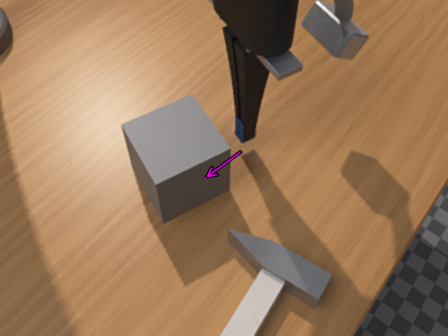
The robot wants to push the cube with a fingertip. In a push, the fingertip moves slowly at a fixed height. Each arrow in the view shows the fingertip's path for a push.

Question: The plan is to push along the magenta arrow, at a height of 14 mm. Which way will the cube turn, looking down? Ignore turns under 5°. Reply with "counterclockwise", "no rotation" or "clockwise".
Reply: clockwise
